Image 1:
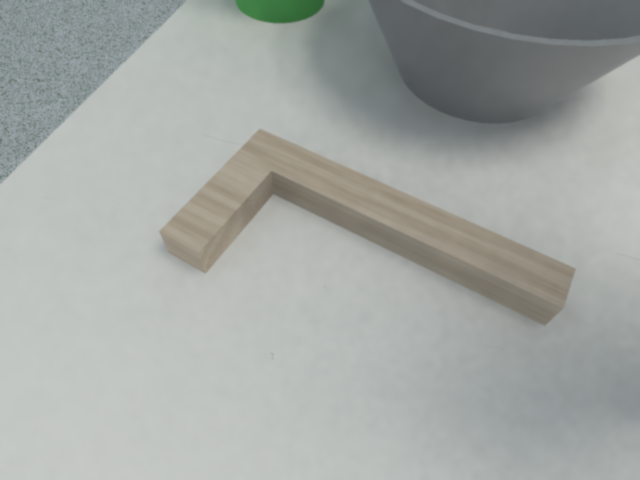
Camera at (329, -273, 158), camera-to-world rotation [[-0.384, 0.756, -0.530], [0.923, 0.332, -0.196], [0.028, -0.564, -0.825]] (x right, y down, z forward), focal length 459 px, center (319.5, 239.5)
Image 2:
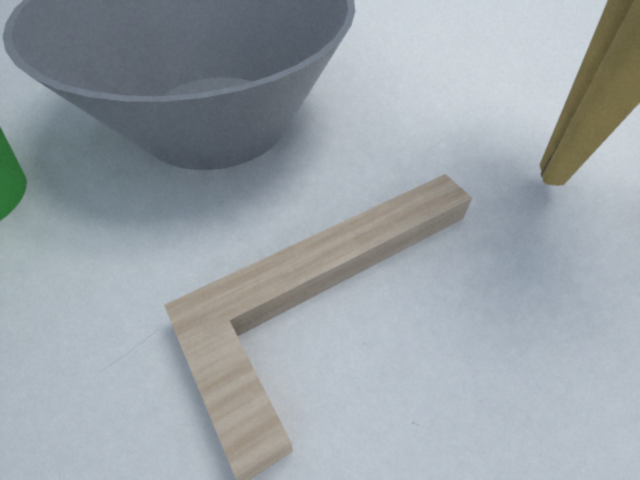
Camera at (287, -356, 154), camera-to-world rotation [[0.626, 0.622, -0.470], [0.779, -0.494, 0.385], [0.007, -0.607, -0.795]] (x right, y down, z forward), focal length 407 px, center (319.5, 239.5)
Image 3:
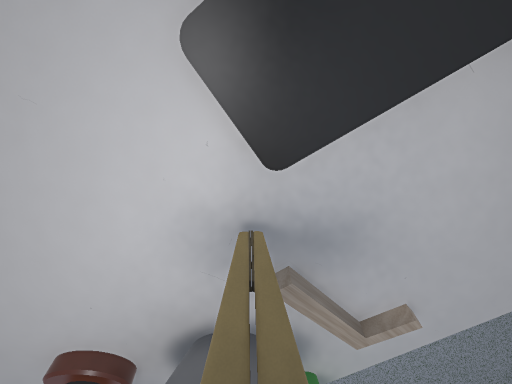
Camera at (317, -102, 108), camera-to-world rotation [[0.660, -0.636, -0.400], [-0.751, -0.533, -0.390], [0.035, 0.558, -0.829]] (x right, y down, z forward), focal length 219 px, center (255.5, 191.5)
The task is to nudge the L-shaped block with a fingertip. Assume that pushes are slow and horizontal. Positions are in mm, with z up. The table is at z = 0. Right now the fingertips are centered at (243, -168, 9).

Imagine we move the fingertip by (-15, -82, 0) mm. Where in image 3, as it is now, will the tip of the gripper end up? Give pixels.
(316, 292)

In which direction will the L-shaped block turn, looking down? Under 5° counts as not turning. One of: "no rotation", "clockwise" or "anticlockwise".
no rotation

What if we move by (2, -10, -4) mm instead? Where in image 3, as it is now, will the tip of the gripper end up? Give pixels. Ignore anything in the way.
(263, 235)
